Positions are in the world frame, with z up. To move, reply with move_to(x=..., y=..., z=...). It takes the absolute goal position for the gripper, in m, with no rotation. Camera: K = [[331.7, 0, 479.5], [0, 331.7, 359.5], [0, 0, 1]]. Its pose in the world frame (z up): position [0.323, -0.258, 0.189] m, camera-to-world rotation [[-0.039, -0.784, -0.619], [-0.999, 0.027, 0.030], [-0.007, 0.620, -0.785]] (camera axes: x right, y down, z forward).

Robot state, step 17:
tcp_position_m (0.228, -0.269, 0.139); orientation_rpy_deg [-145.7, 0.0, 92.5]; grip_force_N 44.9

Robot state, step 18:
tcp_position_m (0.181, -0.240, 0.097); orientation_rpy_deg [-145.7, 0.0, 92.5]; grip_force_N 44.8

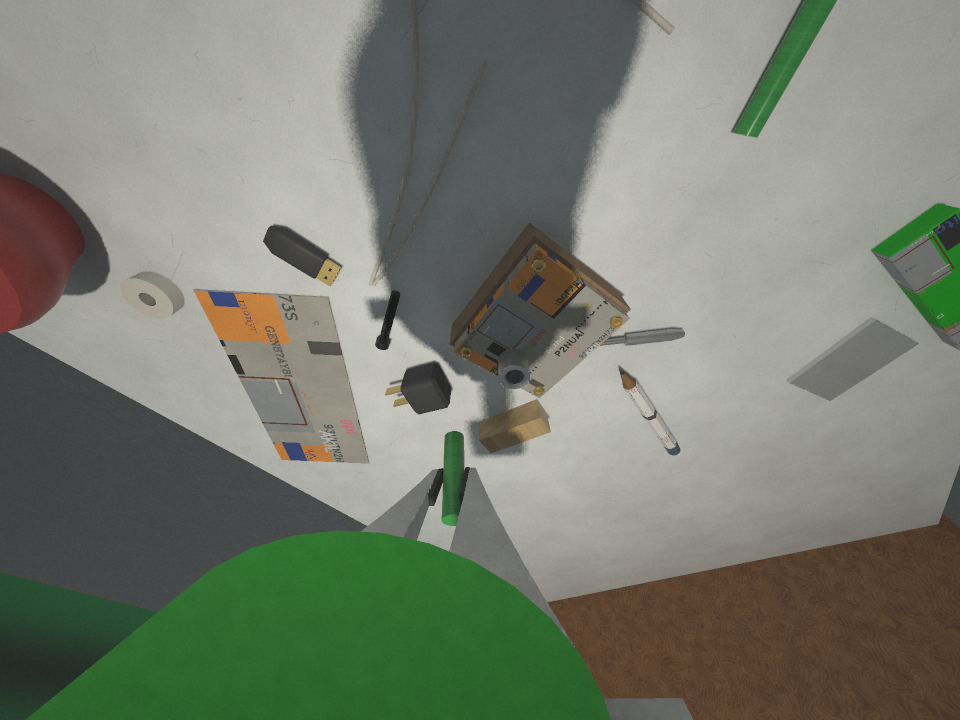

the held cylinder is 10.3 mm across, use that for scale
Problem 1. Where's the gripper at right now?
(0.181, -0.240, 0.097)
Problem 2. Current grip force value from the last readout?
44.8 N
